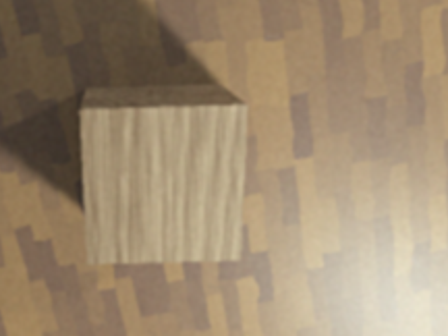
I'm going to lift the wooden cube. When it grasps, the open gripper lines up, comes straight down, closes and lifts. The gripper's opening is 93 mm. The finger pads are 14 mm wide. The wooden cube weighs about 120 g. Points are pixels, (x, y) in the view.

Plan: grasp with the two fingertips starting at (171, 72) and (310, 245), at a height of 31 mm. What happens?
It slips out as the fingers close.
